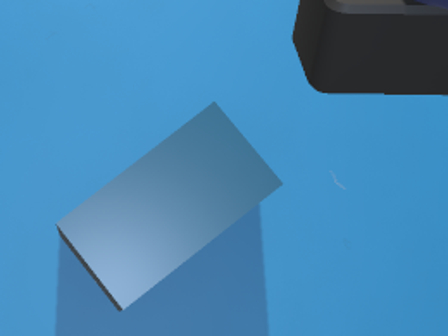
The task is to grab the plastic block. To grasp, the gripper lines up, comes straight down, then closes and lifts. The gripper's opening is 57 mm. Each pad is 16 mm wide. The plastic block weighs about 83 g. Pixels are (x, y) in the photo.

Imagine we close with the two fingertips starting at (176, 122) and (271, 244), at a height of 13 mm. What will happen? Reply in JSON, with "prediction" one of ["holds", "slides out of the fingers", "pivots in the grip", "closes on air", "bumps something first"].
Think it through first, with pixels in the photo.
Way in: clear.
The fingers overlap it by 24 mm from their tips.
Width at the pads: 36 mm
Once gripped, the pads press on it head-on.
Weight: about 83 g
Center of mass: (164, 211), 25 mm horizontally from the middle of where it's gripped
The pads can hold that.
Answer: {"prediction": "holds"}
